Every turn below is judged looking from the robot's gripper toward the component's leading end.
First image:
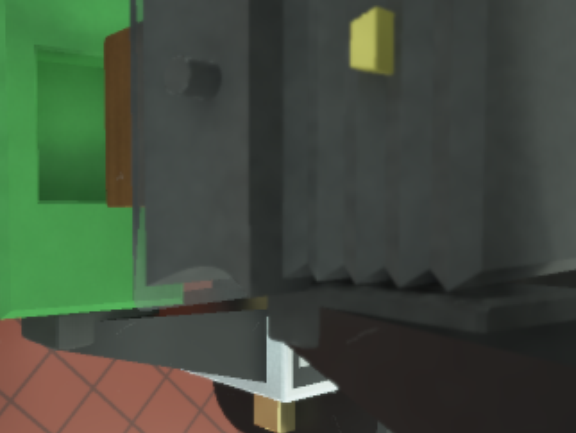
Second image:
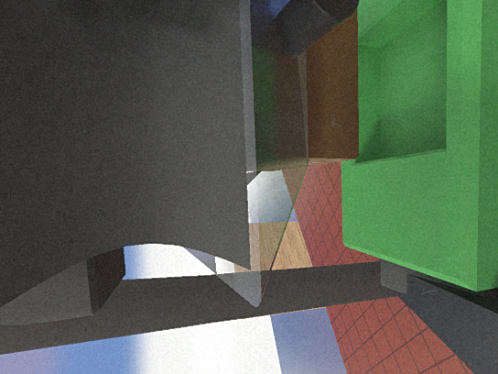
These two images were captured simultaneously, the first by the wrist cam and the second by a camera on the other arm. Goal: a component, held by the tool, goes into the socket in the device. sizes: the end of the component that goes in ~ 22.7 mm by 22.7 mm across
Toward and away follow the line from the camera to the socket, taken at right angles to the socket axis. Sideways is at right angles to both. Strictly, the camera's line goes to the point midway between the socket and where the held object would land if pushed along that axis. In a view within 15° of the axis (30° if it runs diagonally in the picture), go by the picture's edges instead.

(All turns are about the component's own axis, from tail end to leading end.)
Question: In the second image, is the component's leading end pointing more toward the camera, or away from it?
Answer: Away
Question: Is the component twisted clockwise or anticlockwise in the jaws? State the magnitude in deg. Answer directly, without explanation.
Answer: 0°
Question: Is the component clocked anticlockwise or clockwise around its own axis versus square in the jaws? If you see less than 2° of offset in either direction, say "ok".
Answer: ok
